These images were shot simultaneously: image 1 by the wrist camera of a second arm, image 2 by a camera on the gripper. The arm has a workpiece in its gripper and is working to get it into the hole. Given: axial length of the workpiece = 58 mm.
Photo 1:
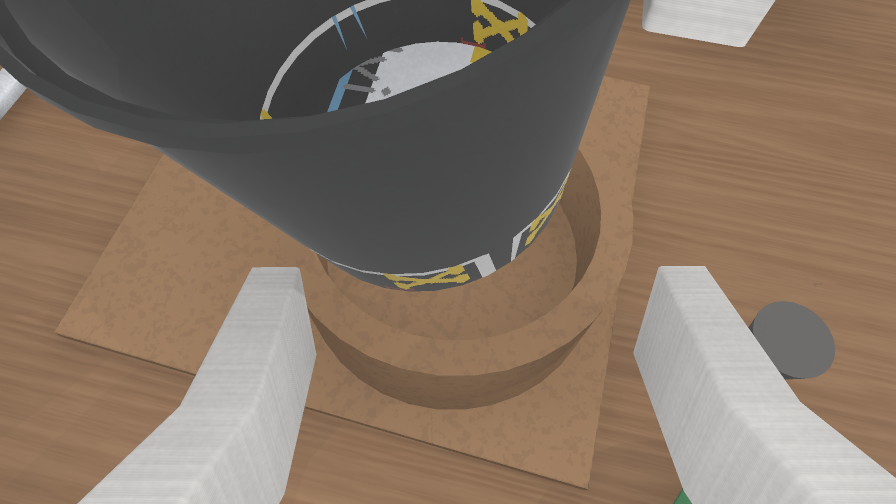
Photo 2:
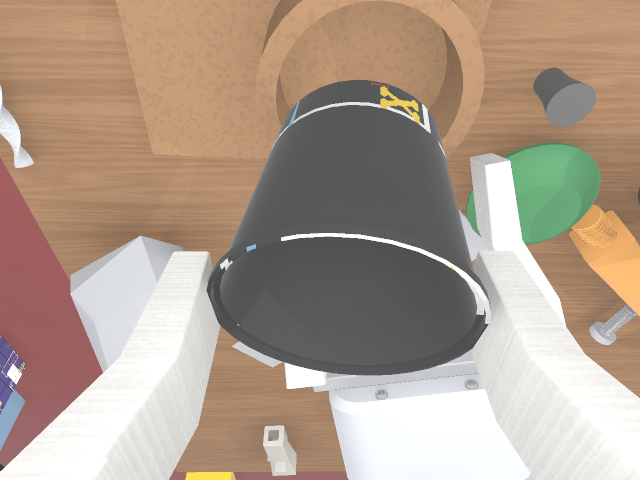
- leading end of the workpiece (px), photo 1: (425, 156)

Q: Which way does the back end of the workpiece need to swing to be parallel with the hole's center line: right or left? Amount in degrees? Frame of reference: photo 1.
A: right, 9 degrees

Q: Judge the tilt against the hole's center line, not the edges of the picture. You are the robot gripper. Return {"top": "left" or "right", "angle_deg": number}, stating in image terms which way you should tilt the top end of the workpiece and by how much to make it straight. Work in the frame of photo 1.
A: {"top": "right", "angle_deg": 9}
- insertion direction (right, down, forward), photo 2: [-0.01, -0.69, 0.73]
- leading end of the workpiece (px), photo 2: (358, 152)
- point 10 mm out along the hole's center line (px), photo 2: (371, 117)

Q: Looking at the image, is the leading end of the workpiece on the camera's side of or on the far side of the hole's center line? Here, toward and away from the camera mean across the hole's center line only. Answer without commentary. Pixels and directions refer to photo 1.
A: camera's side

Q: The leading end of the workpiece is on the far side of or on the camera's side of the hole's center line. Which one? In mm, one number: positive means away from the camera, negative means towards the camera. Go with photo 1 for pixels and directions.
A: -4.6

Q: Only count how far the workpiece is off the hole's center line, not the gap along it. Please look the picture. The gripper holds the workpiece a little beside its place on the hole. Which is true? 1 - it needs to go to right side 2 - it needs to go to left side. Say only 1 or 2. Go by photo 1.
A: 1

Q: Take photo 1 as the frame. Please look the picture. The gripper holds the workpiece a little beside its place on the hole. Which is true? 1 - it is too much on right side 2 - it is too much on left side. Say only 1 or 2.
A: 2
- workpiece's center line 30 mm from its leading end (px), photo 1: (385, 38)

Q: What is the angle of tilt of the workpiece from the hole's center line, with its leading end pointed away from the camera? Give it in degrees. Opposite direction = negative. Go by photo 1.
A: 7

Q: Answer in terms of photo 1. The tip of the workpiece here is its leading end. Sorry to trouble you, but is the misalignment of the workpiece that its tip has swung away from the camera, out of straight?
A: Yes
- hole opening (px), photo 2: (368, 102)
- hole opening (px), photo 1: (455, 199)
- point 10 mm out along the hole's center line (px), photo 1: (456, 173)
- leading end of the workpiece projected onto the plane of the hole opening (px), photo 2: (353, 118)
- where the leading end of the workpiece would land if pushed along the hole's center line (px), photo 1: (427, 218)
